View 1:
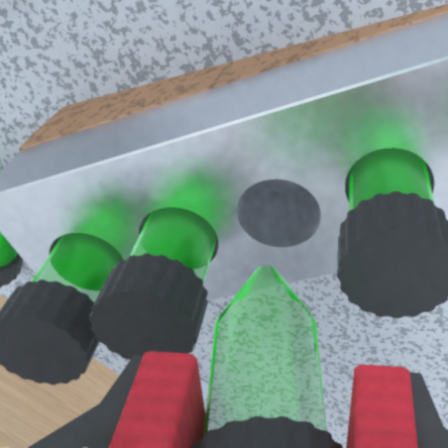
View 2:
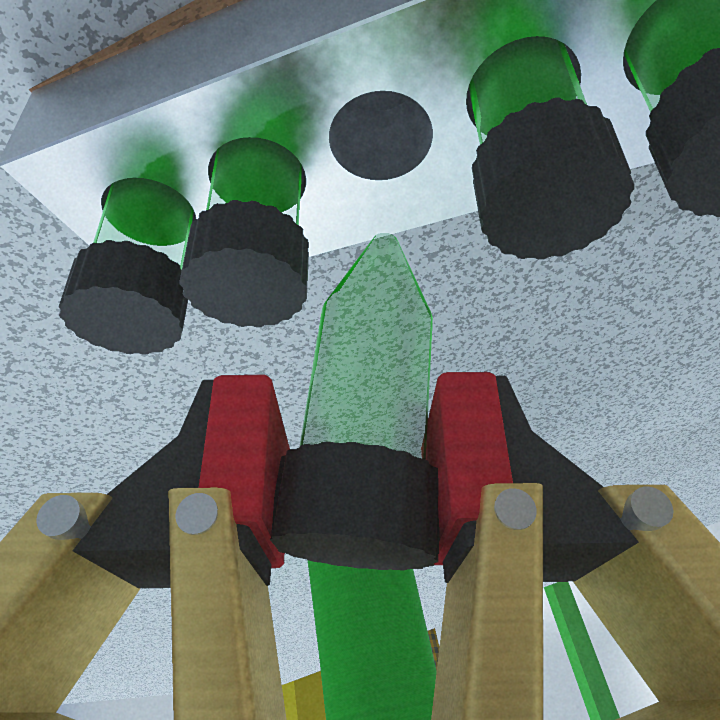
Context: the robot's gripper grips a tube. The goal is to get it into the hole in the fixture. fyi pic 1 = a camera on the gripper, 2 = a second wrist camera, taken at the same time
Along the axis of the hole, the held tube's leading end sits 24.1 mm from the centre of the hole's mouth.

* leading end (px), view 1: (266, 273)
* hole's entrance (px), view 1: (278, 214)
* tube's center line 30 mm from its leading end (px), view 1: (265, 396)
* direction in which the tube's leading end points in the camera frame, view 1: [-0.06, -0.54, 0.84]
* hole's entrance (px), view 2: (380, 139)
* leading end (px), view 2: (385, 241)
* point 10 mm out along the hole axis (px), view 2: (382, 173)
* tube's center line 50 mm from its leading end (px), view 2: (354, 529)
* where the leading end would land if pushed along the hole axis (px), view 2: (380, 151)
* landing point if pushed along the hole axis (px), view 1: (278, 204)
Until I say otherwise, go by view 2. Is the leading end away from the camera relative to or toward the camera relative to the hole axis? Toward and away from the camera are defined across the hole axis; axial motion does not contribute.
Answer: away
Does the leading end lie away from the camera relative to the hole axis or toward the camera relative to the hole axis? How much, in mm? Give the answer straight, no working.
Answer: away, 3.0 mm
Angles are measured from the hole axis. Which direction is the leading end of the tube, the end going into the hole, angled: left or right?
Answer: right
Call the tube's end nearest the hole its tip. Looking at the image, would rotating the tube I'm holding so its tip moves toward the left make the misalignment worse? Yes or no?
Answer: No
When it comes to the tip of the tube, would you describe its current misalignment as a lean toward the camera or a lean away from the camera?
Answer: Toward
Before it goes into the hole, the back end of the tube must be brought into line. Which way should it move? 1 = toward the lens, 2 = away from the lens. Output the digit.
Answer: 1
